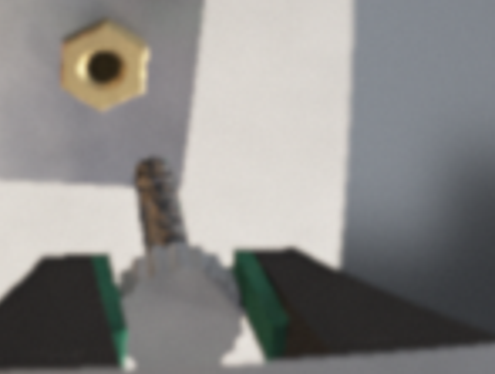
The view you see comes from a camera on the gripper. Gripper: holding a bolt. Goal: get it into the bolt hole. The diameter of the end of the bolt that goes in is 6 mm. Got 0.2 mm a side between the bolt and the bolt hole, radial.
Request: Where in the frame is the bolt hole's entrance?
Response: [103, 69]
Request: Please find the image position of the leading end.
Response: [153, 173]
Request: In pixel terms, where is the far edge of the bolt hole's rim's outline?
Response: [105, 86]
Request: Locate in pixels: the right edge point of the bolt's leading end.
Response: [173, 171]
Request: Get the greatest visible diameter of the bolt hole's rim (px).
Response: 38
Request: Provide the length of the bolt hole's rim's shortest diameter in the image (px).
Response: 35
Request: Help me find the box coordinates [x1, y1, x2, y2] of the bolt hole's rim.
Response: [84, 51, 122, 86]
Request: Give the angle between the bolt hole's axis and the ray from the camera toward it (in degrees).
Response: 24.5
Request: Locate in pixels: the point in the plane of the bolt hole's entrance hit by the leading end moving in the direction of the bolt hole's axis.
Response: [142, 91]
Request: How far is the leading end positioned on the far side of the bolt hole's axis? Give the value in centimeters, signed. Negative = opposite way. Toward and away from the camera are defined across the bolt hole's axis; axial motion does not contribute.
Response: 0.48
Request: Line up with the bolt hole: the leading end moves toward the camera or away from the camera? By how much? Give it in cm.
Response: 0.48 cm toward
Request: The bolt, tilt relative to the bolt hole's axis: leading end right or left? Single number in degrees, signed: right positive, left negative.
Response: -1.1
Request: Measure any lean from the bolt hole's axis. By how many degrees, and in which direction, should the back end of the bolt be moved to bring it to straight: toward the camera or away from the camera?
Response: 6.2°, away from the camera
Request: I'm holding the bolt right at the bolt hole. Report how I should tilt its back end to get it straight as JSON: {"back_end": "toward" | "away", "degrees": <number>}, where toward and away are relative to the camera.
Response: {"back_end": "away", "degrees": 6.2}
